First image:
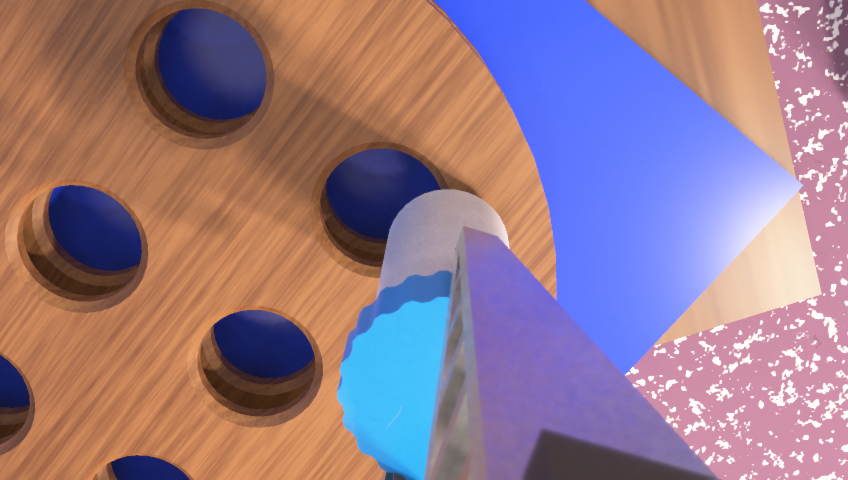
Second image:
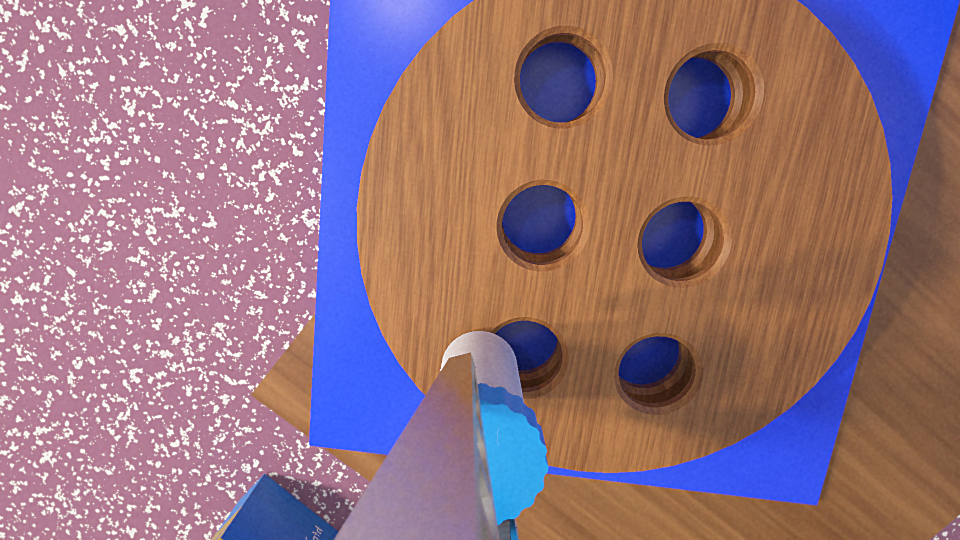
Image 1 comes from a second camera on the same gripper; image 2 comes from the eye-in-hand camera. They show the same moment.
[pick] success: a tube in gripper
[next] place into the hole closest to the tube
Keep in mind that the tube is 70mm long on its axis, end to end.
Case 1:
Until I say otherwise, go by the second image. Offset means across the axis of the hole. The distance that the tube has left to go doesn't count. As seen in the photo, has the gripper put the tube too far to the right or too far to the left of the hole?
It has put it too far to the left.
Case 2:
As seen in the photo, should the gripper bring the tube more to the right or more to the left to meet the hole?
It should bring it more to the right.
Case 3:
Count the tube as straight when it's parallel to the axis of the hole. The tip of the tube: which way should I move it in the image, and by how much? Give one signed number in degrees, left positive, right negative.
-2°
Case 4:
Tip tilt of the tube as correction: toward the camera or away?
As correction, the tip should be tilted 2° toward the camera.
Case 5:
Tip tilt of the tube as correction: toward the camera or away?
As correction, the tip should be tilted 2° toward the camera.
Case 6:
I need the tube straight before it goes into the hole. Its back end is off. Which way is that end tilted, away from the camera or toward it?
Toward the camera.
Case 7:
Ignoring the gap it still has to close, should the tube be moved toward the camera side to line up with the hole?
Yes
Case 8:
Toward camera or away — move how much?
1.4 mm toward the camera.
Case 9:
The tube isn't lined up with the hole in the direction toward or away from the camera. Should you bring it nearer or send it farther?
Nearer
